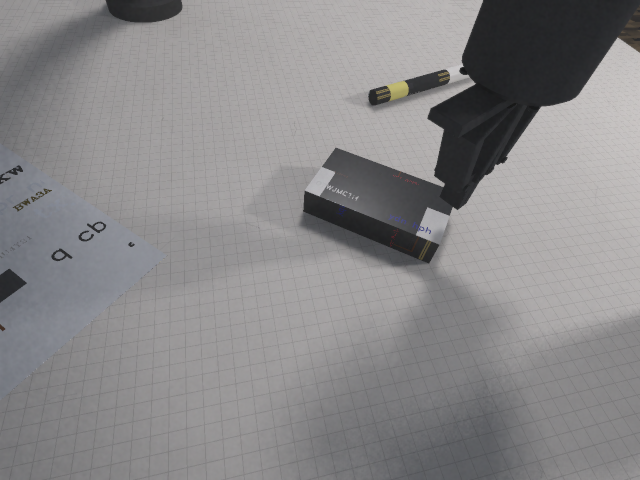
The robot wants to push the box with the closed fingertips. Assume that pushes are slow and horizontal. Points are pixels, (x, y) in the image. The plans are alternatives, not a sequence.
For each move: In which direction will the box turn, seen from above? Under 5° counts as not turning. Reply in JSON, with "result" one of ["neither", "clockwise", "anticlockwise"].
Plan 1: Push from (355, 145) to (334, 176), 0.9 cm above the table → {"result": "anticlockwise"}
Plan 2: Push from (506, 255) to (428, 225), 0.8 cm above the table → {"result": "neither"}
